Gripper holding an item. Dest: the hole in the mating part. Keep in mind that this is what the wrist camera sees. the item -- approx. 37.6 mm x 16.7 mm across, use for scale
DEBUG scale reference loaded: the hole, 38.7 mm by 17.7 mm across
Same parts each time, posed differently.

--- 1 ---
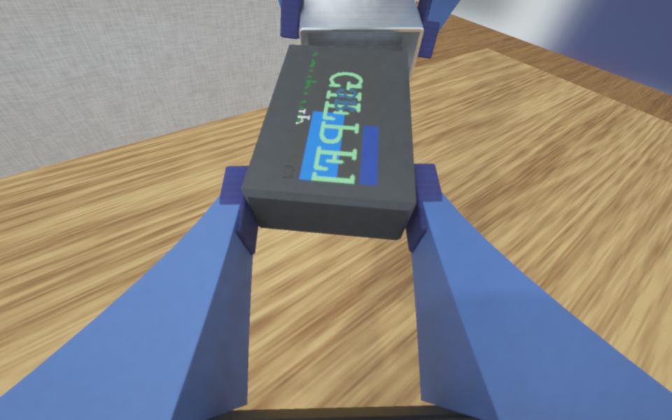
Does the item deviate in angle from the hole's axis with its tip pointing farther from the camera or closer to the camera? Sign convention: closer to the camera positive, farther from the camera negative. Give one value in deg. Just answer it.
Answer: -3.9

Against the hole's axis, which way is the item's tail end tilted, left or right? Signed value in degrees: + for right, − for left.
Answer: -6.3

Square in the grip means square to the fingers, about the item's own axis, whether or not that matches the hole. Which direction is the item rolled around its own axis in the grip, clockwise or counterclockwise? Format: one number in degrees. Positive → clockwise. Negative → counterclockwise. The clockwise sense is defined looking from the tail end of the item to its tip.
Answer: 0.2
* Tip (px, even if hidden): (347, 70)
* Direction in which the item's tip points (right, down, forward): [0.10, -0.84, 0.53]

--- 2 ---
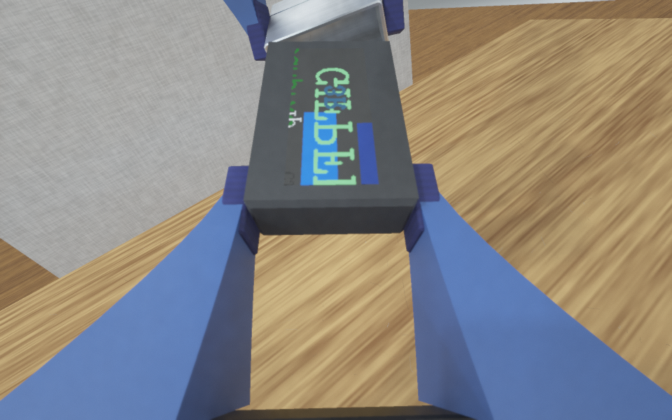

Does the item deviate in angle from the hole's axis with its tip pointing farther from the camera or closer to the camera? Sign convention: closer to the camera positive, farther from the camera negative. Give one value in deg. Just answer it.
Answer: 6.2

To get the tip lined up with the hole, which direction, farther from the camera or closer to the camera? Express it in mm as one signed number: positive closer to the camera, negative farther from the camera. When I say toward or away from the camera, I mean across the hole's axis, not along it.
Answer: 0

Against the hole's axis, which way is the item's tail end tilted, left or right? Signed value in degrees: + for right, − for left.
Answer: -2.2

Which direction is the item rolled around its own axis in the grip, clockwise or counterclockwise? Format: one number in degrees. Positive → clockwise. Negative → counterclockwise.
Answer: 0.0
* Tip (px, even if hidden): (329, 63)
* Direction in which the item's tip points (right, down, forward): [-0.02, -0.87, 0.49]

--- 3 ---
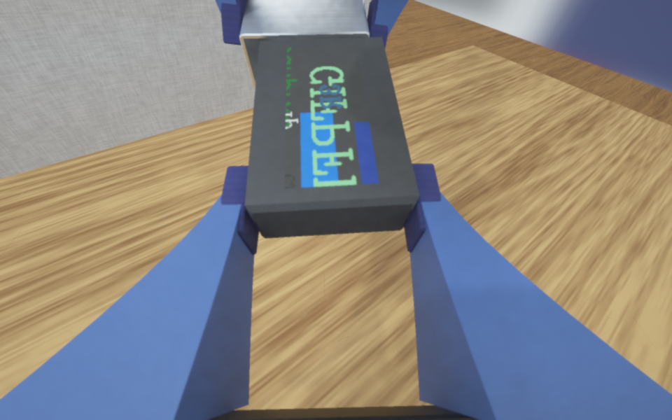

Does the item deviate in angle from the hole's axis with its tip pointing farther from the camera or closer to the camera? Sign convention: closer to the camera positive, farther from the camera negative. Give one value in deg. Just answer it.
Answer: 0.5

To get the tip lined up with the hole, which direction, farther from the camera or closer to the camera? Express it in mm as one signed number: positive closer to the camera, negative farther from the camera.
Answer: -2

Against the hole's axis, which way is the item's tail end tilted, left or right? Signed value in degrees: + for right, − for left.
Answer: 1.5

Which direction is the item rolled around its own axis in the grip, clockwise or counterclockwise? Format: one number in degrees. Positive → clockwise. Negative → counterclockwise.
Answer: 0.0
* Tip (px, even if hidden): (322, 61)
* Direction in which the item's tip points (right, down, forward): [-0.07, -0.88, 0.47]

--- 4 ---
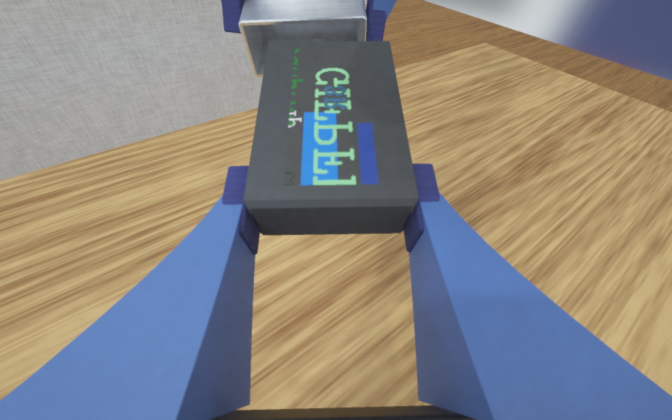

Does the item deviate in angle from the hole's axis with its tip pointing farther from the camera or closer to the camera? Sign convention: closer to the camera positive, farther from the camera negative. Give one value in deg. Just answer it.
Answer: 0.0

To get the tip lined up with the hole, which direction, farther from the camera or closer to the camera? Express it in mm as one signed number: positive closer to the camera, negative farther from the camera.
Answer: 0

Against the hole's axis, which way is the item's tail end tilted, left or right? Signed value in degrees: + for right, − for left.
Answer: 0.0

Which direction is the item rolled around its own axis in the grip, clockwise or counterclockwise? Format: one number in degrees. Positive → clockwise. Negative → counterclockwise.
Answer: 0.0
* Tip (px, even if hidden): (329, 63)
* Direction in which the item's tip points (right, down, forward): [-0.02, -0.87, 0.49]

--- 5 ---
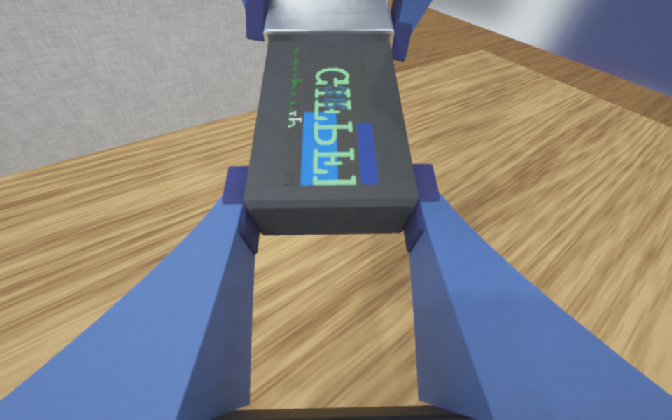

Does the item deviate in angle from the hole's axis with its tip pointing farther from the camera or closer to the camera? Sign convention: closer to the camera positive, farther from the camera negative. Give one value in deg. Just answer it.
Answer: 0.0

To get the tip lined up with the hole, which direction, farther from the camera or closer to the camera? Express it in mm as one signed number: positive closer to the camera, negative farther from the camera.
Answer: 0

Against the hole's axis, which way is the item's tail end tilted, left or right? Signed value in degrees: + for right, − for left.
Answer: 0.0

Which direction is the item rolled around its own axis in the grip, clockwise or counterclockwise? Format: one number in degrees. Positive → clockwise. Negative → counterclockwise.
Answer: 0.0
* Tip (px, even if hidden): (329, 63)
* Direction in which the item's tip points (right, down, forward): [-0.02, -0.87, 0.49]

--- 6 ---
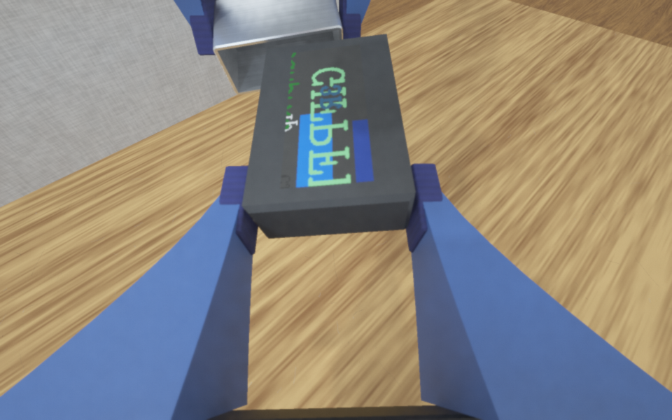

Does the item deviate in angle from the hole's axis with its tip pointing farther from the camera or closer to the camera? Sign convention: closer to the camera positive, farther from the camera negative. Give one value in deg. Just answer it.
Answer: -6.8

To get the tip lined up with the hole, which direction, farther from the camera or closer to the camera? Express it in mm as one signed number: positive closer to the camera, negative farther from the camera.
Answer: 0

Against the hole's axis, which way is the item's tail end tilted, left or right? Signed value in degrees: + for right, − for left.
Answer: -7.1

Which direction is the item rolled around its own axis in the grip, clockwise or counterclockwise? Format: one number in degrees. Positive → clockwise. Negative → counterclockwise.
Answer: -7.1
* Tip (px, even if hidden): (329, 63)
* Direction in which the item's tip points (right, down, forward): [-0.02, -0.87, 0.49]

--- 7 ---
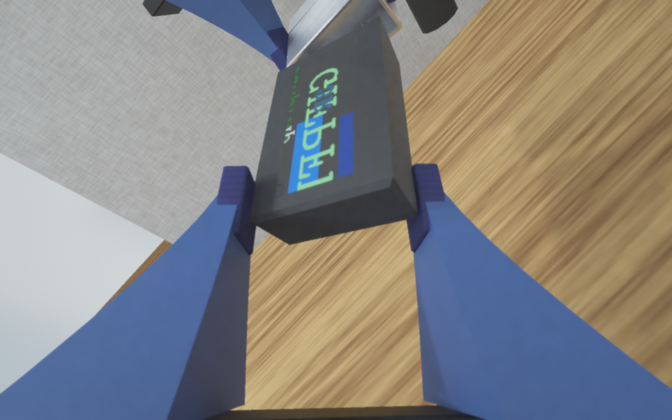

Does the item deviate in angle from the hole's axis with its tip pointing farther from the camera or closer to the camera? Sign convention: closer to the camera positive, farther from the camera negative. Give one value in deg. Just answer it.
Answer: 0.3

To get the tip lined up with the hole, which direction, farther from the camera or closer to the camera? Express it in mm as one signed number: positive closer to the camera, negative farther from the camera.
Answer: -2

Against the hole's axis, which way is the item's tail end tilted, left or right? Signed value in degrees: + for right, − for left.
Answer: -4.6

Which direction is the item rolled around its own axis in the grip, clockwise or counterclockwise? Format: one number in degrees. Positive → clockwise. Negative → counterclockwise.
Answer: -30.1
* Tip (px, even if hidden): (337, 65)
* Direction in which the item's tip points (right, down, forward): [0.03, -0.86, 0.50]
